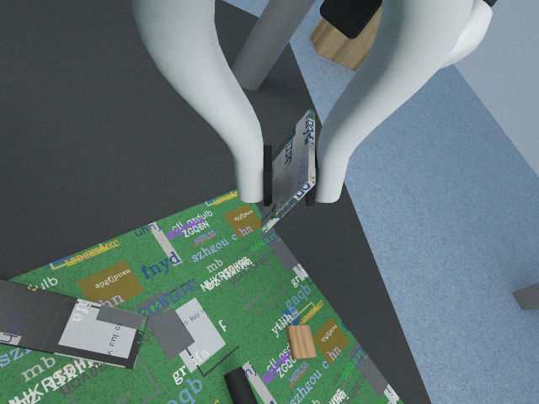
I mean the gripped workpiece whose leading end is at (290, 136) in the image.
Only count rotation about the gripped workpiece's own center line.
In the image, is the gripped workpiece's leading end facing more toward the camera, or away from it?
Away

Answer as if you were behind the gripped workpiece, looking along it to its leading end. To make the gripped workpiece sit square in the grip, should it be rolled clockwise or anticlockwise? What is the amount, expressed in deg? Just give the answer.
31 deg anticlockwise
